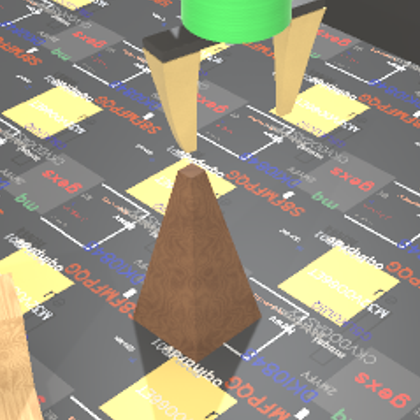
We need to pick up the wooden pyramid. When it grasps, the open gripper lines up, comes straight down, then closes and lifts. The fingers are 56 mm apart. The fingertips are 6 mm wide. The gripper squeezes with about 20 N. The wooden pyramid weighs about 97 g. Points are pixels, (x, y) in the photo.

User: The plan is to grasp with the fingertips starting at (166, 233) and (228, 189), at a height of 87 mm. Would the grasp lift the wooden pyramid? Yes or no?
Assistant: Yes
